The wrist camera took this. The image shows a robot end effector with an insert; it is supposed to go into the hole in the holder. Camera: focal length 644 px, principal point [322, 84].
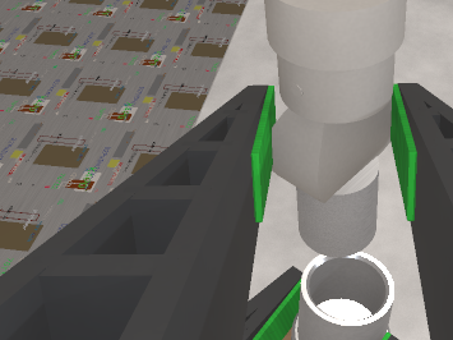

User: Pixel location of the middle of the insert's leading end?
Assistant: [337, 227]
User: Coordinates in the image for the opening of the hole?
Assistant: [347, 285]
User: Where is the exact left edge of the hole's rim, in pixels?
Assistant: [309, 279]
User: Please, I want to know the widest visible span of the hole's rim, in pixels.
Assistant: 77 px
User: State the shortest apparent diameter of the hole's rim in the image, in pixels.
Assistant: 62 px
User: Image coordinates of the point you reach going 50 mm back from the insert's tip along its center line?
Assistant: [335, 48]
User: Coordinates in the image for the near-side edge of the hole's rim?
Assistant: [344, 317]
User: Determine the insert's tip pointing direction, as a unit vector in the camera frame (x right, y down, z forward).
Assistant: [0.02, 0.80, 0.60]
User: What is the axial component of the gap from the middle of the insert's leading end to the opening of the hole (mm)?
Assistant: 18.1 mm
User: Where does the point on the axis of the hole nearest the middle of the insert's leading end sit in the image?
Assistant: [354, 233]
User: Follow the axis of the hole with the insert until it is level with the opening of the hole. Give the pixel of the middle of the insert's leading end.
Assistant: [331, 279]
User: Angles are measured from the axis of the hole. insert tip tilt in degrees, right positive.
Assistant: 5
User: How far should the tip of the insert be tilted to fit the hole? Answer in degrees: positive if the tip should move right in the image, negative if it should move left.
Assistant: -5°
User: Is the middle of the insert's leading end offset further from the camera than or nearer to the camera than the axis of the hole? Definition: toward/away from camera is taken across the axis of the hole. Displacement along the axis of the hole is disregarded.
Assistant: further
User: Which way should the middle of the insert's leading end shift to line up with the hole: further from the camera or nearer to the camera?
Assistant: nearer
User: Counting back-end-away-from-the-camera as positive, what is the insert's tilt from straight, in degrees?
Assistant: -4 degrees
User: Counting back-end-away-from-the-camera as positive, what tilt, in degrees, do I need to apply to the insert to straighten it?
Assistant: 4 degrees
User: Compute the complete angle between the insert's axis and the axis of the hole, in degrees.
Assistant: 6°
